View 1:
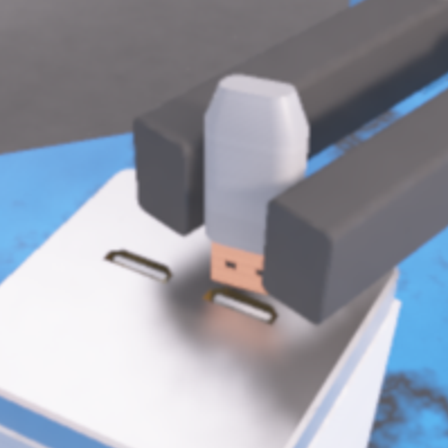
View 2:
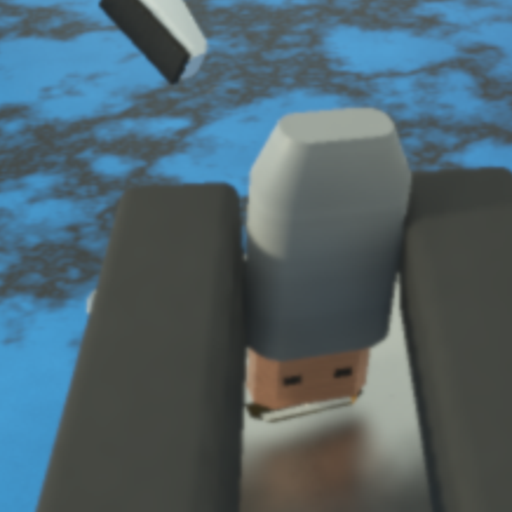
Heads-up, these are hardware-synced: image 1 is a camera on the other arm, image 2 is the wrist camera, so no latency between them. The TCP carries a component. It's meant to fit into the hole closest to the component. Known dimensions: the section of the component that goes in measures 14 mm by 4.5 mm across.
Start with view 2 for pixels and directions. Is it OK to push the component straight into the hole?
Not yet. Tilt the component's rear end 7 degrees left and 6 degrees farther from the camera, pivoting on its tip. Shift the component 2.4 mm farther from the camera. Then push it straight in.
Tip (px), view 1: (250, 283)
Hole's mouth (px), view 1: (242, 303)
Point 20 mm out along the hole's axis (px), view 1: (247, 216)
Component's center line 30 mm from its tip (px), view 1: (255, 125)
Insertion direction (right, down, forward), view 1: [-0.02, 0.64, 0.76]
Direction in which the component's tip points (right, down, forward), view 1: [0.00, 0.76, 0.65]
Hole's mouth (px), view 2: (306, 402)
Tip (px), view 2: (308, 391)
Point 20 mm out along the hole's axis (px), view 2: (297, 258)
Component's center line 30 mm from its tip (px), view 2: (331, 176)
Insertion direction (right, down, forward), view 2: [0.06, 0.91, 0.42]
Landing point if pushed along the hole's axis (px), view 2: (310, 414)
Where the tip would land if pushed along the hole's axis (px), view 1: (250, 296)
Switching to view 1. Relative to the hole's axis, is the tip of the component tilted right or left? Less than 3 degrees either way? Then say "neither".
neither
